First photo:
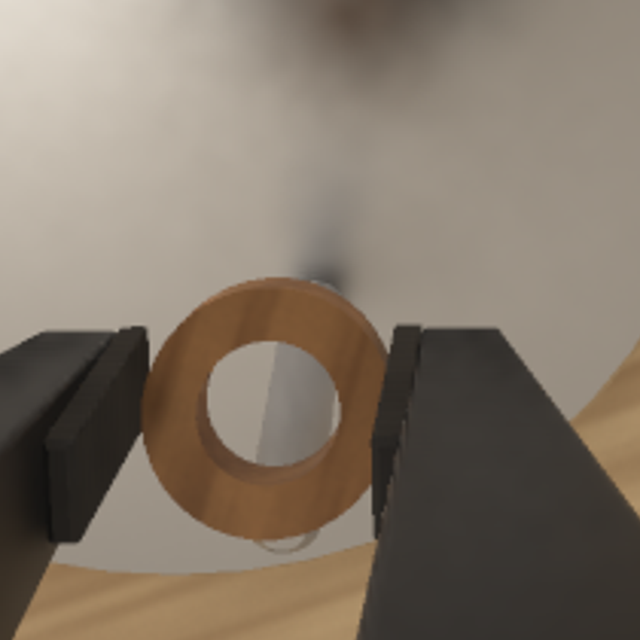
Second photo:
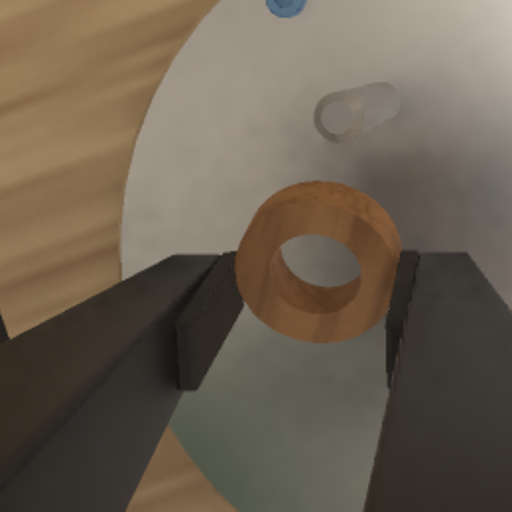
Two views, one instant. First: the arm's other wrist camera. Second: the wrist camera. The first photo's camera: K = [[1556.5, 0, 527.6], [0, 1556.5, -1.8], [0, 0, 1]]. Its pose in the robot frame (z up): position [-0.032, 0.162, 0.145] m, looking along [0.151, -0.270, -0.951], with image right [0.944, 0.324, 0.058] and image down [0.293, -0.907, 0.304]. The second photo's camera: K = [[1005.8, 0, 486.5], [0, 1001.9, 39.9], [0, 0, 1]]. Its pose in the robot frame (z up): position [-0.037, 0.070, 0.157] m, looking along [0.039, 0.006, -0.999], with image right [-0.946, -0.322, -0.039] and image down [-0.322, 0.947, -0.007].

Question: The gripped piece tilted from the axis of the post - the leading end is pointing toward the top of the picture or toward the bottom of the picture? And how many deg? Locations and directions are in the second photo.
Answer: 20° up

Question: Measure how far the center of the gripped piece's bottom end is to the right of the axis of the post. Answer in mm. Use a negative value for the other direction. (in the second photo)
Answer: -1

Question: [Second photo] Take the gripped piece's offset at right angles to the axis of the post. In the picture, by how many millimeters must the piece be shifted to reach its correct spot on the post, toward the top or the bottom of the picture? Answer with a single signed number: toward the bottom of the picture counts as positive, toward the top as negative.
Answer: -15 mm

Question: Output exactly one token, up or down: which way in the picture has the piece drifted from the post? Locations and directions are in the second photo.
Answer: down

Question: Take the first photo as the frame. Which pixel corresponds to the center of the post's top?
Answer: (281, 530)

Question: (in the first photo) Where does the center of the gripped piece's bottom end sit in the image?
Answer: (275, 397)

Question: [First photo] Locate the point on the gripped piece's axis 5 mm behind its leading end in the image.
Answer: (268, 412)

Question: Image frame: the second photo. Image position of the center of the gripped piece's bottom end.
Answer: (324, 249)

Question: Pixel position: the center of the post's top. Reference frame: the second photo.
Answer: (337, 118)

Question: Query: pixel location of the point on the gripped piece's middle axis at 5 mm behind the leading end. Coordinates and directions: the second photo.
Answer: (316, 273)

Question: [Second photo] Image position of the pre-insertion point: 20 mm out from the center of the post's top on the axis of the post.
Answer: (298, 132)

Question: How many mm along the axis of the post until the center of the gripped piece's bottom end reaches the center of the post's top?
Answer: 4 mm

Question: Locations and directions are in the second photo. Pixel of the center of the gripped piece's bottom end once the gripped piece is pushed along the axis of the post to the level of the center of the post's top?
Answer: (332, 241)

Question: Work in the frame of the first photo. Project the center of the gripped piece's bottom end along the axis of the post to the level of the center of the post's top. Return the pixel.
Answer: (281, 367)

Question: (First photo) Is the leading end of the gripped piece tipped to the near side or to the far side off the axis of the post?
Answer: far side
